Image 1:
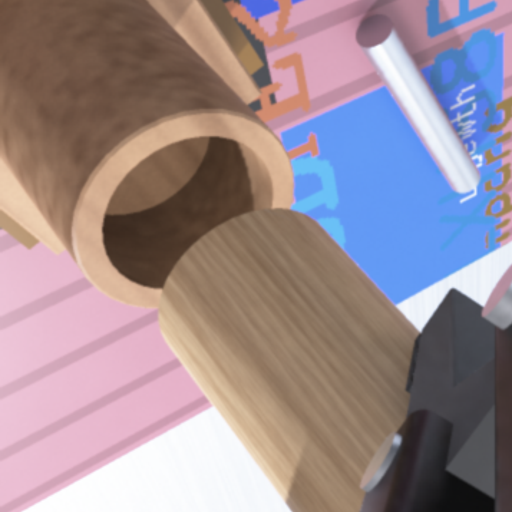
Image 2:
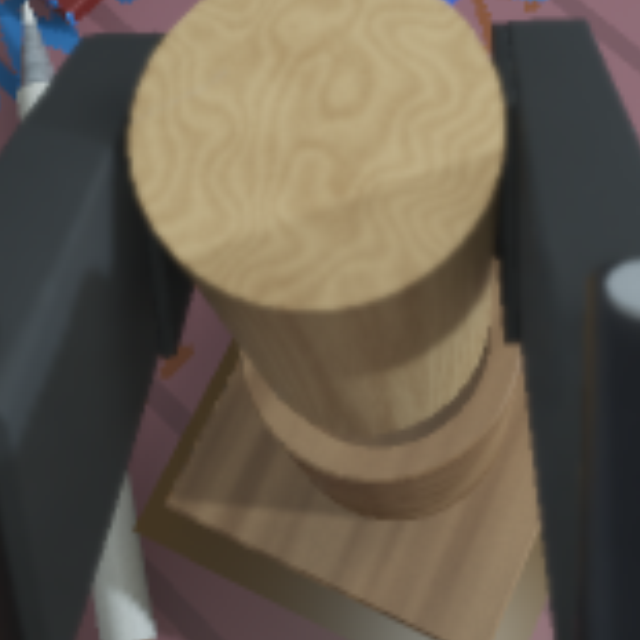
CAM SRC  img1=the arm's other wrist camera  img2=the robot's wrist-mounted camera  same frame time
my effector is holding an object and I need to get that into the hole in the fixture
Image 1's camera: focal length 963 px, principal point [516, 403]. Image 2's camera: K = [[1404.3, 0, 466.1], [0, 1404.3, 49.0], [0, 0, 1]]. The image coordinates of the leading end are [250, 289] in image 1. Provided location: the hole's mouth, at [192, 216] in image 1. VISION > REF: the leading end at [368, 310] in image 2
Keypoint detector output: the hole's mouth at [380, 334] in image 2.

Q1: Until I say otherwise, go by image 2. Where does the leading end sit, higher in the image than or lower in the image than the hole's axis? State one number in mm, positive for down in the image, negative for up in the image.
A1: 1.2
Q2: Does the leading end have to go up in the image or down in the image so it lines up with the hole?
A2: up
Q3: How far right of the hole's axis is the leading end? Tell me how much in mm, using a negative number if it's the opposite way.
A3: -0.3
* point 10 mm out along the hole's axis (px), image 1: [227, 258]
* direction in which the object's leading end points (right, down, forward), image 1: [-0.62, -0.65, 0.44]
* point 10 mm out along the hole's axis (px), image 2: [375, 315]
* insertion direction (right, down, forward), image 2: [0.00, 0.40, 0.92]
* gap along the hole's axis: 17.7 mm
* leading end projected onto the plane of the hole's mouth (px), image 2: [377, 345]
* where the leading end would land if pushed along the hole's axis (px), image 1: [186, 212]
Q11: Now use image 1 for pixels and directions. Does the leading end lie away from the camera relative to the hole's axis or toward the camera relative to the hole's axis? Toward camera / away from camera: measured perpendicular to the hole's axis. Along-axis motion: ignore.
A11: toward
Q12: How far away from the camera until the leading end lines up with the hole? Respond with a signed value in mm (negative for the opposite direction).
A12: 1.2
